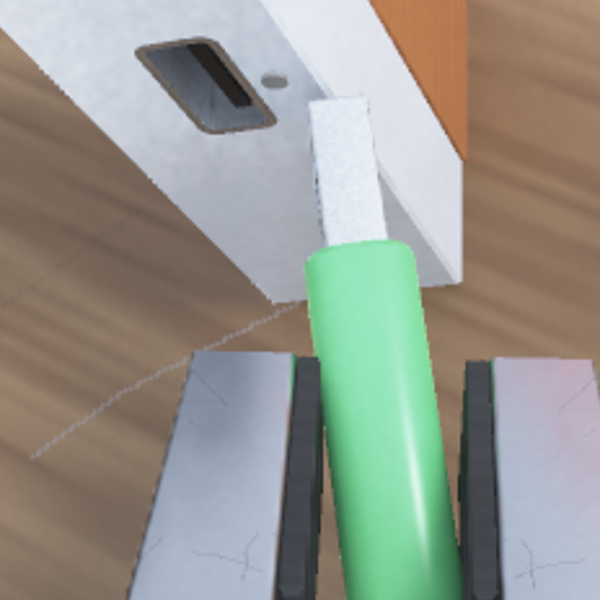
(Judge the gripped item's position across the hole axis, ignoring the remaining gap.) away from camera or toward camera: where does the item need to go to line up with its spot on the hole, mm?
toward camera, 1.7 mm
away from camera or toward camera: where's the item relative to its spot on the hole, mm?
away from camera, 1.7 mm
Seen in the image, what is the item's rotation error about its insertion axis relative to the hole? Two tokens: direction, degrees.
clockwise 18
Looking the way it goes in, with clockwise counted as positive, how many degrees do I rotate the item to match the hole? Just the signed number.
-18
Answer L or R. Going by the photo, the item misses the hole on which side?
R
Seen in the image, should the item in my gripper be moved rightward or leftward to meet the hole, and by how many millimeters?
Leftward, 10.0 mm
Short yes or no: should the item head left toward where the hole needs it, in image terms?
Yes
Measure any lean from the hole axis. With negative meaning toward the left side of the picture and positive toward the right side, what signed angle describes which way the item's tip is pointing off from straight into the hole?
-9°
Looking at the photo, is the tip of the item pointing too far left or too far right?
It's pointing too far left.
